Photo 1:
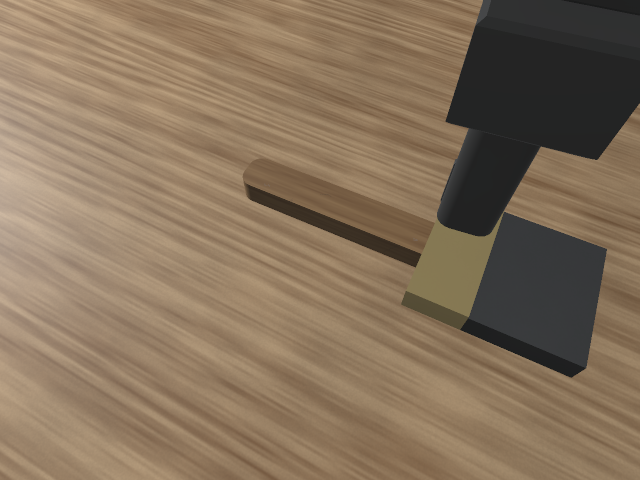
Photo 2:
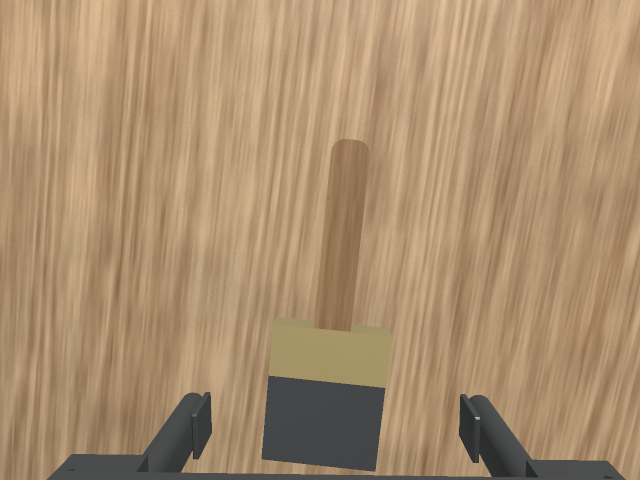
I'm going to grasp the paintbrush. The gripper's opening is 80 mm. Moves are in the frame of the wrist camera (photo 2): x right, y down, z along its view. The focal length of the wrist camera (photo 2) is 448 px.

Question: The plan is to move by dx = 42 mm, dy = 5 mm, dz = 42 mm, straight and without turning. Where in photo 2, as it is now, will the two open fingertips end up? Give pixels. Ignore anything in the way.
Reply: (335, 385) and (528, 386)

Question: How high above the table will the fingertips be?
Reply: 43 mm

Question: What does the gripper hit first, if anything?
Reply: Nothing
